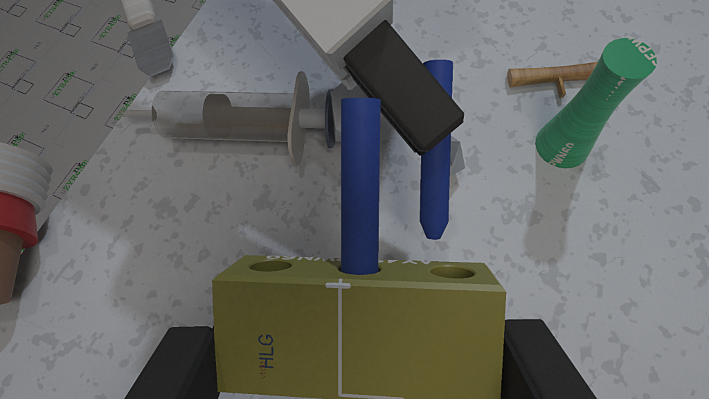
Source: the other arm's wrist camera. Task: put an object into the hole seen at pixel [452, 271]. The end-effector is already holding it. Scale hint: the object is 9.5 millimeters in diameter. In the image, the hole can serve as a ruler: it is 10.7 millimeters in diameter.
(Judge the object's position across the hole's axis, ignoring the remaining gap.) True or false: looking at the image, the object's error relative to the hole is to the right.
False
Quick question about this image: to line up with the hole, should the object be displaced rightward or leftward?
It should be displaced rightward.
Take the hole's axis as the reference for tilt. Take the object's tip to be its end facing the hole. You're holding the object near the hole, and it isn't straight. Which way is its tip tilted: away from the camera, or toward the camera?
toward
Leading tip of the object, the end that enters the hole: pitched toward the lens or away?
Toward the lens
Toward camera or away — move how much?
36 mm toward the camera.
